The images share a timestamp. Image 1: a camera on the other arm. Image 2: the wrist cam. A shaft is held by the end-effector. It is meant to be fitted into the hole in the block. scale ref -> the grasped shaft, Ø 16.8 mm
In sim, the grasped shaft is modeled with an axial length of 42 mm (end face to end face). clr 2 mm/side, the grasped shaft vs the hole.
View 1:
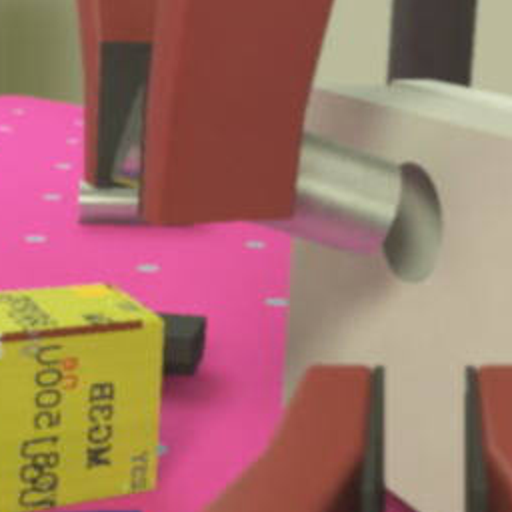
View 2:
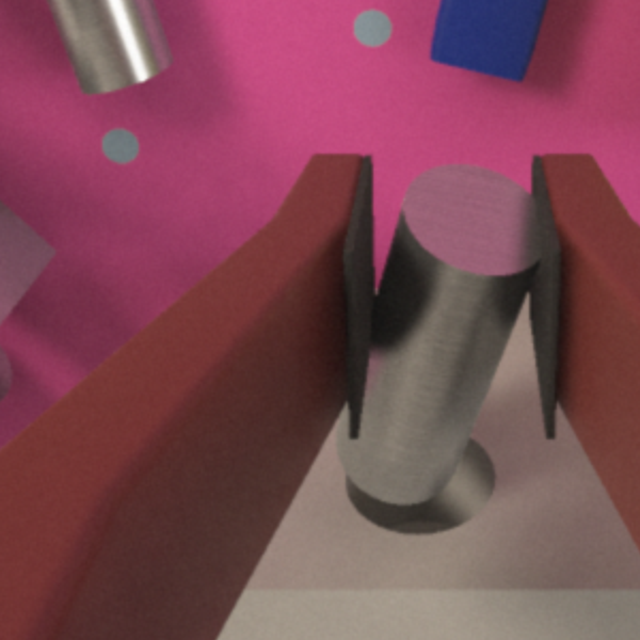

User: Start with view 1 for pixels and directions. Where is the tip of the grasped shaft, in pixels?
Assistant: (378, 209)
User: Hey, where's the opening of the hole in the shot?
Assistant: (409, 223)
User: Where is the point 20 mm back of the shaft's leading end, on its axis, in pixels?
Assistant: (265, 172)
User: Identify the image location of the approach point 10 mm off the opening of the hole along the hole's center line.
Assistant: (358, 225)
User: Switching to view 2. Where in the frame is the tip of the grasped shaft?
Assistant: (398, 442)
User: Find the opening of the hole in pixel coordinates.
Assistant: (420, 475)
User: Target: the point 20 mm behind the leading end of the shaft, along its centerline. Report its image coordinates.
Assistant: (432, 345)
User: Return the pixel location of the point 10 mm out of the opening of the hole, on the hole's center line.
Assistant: (420, 412)
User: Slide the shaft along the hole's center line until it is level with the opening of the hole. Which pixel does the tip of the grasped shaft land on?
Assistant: (399, 493)
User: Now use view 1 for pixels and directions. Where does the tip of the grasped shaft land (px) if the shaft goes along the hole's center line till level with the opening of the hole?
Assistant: (419, 207)
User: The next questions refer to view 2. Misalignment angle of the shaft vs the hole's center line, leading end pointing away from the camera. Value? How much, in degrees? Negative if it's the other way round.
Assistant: 18
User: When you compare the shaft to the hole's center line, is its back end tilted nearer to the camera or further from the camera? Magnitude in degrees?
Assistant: 18° nearer
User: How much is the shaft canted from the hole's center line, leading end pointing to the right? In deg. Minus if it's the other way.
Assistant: -13
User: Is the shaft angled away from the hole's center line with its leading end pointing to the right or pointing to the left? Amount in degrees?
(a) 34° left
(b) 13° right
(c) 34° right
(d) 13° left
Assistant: d
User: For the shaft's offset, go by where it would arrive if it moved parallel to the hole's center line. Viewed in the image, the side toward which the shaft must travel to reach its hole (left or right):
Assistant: Right
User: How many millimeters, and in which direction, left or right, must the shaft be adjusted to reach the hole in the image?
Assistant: 3 mm, right
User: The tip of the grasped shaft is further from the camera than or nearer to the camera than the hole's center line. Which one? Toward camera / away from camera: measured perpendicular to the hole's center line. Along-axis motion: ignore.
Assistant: nearer
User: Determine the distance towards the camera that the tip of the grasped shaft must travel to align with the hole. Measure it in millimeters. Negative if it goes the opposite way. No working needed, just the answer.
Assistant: -3
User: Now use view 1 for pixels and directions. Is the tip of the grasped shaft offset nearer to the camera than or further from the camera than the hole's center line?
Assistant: nearer
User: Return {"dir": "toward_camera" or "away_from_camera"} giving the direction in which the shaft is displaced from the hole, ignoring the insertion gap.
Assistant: {"dir": "toward_camera"}
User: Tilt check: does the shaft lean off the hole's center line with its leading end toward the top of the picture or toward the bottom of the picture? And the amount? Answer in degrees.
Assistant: 19° down
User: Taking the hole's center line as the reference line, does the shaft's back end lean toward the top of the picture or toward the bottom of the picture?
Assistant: up
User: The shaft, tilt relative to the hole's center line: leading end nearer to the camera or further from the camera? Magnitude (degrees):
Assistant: 10° nearer
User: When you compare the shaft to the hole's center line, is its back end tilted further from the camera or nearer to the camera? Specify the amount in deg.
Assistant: 10° further
